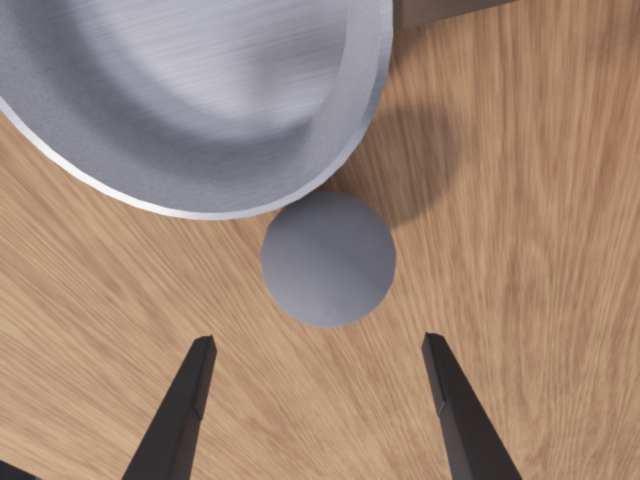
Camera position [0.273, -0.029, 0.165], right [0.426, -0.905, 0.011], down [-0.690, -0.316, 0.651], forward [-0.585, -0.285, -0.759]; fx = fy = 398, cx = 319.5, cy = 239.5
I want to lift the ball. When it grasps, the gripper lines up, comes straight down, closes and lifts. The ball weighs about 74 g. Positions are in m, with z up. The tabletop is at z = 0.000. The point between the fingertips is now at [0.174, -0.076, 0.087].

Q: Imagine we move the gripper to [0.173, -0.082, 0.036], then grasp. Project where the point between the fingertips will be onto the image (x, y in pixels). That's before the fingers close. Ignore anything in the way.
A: [329, 245]

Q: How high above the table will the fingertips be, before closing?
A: 0.036 m

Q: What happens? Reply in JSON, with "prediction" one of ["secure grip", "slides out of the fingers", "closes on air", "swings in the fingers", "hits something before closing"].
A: {"prediction": "secure grip"}

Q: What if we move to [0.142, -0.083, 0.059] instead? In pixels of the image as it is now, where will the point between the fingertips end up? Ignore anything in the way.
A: [303, 329]

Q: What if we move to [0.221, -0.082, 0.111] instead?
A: [440, 322]
